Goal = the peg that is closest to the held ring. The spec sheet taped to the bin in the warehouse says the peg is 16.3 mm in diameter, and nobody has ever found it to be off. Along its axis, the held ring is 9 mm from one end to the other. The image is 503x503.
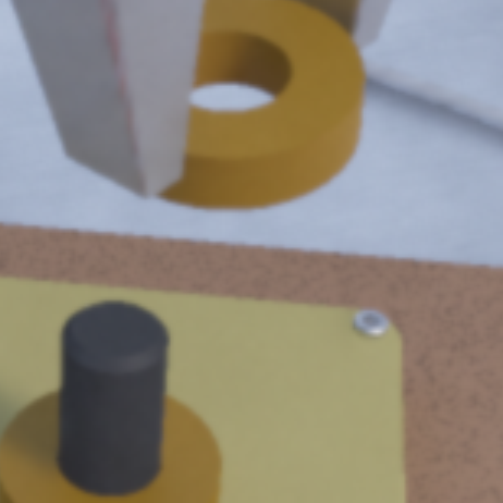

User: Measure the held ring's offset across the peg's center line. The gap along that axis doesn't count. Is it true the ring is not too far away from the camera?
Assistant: Yes
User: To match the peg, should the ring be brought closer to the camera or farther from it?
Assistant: Farther
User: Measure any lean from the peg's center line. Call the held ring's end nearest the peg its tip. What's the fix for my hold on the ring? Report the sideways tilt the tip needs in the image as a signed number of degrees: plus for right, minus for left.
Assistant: -3°
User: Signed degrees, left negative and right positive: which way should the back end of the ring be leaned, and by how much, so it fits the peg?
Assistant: +3°
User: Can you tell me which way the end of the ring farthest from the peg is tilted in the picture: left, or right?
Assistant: Left
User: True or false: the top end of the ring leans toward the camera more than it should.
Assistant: True
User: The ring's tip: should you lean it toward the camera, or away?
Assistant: toward
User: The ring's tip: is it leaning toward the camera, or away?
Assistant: away
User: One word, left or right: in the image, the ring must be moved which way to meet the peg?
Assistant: left
